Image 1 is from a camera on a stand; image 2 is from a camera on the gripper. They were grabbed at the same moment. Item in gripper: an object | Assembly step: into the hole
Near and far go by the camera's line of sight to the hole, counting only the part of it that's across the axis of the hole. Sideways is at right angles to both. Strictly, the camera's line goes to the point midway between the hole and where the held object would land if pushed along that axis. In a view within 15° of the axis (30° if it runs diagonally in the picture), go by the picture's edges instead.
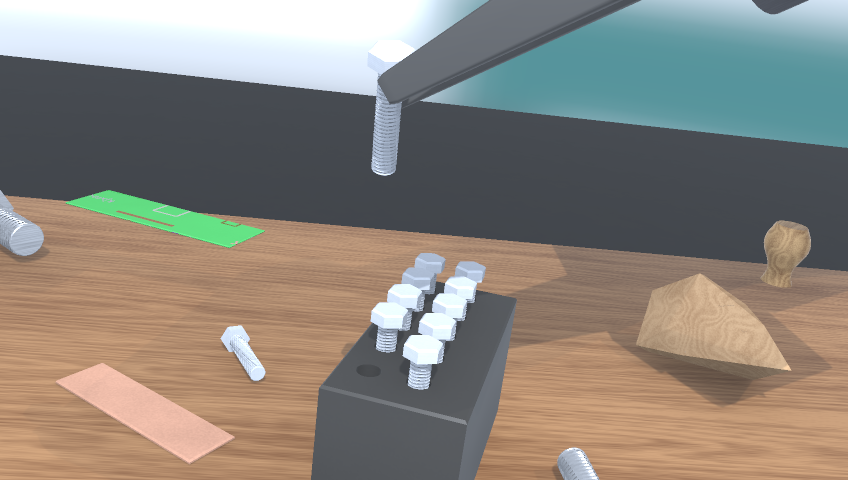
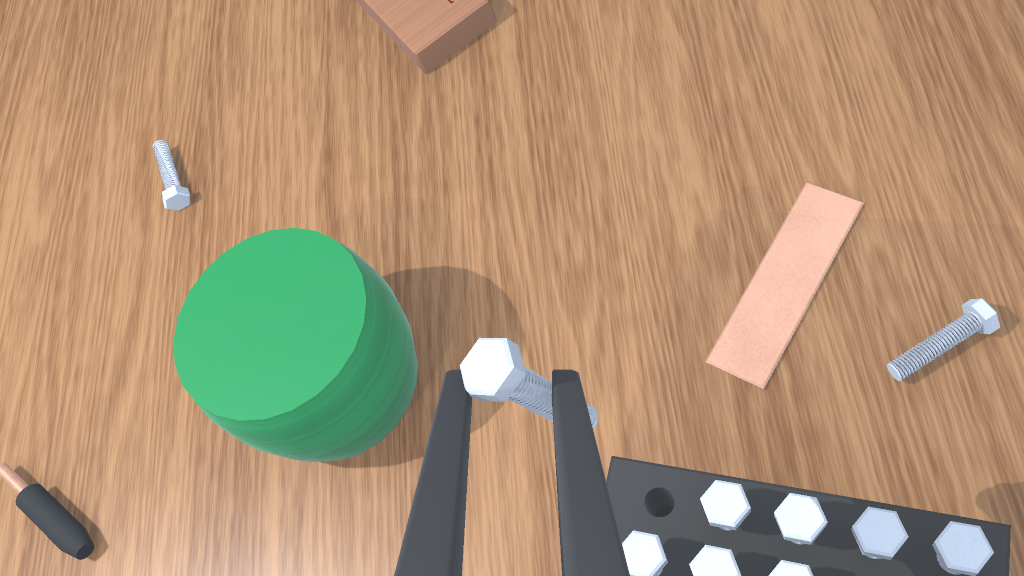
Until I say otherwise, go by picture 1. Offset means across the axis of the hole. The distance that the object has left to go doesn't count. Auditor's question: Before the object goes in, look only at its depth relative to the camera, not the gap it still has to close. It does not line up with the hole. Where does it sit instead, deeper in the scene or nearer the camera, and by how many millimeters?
Nearer the camera, 6.7 mm
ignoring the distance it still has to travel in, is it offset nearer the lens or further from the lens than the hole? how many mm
nearer the lens, 6.7 mm
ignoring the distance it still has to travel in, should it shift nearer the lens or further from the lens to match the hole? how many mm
further from the lens, 6.7 mm
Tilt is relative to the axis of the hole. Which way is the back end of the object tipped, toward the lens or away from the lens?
Toward the lens
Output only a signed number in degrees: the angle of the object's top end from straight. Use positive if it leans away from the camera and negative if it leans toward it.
-19
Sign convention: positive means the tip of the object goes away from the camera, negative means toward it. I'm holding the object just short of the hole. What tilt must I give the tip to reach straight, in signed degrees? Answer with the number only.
-19
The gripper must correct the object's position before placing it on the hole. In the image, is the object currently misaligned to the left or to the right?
To the left
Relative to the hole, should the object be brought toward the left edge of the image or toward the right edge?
It should be brought toward the right edge.
